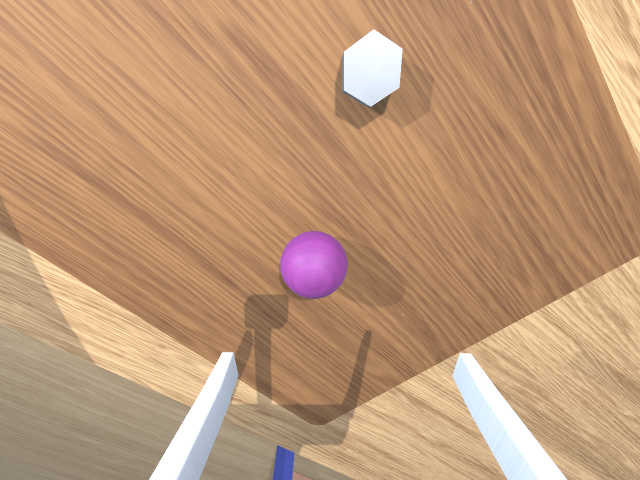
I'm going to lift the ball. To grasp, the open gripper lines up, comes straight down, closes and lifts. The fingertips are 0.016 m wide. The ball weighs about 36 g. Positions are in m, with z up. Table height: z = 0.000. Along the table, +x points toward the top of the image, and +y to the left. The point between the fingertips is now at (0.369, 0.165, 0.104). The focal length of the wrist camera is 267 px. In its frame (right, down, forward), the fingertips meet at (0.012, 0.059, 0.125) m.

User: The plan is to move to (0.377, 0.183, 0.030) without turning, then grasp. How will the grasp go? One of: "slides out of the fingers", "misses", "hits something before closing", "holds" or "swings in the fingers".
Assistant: holds
